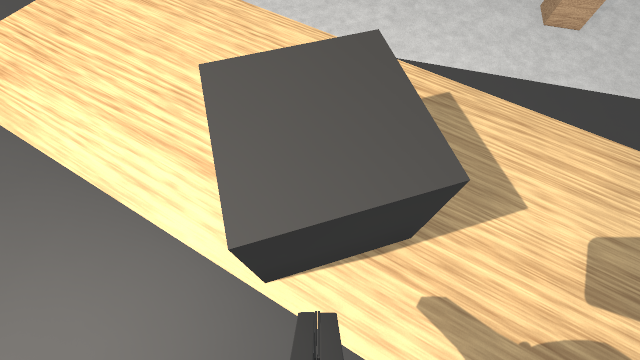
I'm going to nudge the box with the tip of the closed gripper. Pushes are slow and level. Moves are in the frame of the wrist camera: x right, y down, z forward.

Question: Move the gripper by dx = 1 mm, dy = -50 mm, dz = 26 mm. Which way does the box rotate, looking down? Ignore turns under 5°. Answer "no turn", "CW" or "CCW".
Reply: no turn

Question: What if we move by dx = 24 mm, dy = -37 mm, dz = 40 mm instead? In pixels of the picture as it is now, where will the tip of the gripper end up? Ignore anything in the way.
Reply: (365, 206)

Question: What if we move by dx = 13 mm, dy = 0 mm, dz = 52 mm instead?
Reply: (341, 272)
